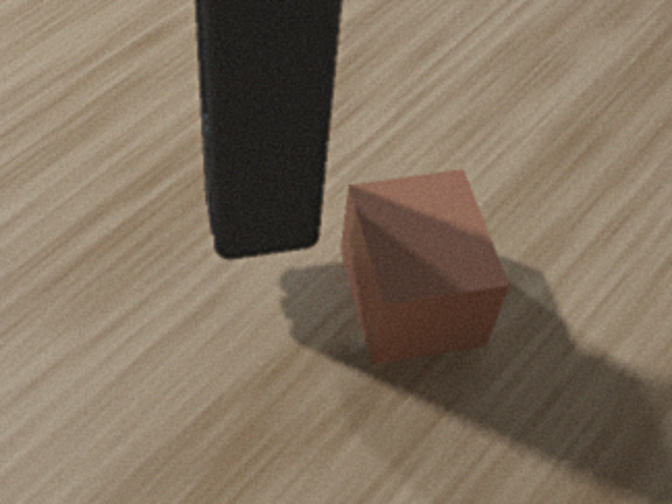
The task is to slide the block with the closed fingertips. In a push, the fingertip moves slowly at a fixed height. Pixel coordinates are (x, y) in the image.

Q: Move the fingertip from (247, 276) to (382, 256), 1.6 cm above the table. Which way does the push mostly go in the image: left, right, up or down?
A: right

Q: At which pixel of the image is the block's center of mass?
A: (417, 266)

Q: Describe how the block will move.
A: It slides along with almost no turn.
